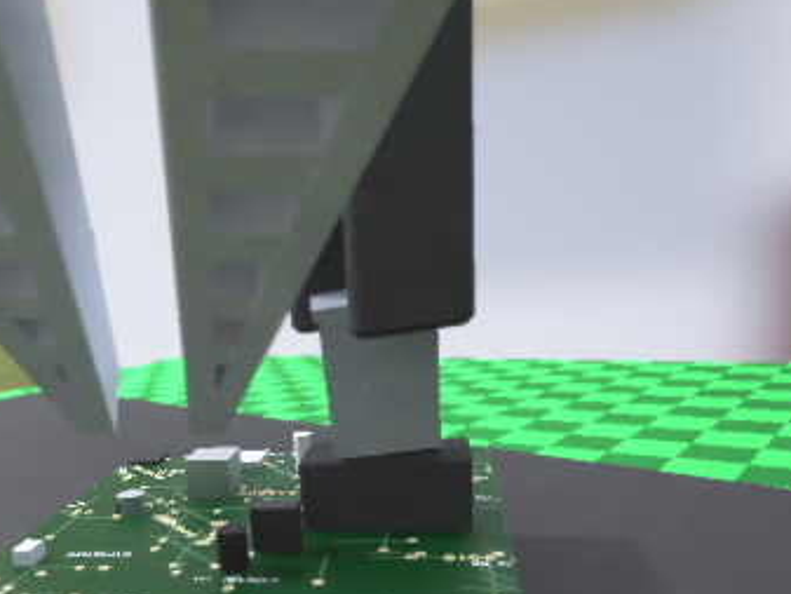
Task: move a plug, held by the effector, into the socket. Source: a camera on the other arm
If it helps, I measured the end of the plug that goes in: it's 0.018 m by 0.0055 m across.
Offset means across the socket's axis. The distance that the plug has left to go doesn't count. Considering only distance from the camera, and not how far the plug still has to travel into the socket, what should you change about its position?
Move it farther from the camera

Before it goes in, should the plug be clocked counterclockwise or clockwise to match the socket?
clockwise

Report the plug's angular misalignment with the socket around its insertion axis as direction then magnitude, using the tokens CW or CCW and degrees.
CCW 9

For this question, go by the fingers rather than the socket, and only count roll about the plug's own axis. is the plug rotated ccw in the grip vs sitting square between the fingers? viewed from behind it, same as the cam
no

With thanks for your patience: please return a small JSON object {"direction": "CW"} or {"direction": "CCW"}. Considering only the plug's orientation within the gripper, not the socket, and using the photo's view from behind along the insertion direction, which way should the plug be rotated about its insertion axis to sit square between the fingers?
{"direction": "CCW"}

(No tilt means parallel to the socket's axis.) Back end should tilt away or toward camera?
away

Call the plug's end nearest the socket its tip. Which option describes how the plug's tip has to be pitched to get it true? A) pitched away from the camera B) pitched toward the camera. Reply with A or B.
B
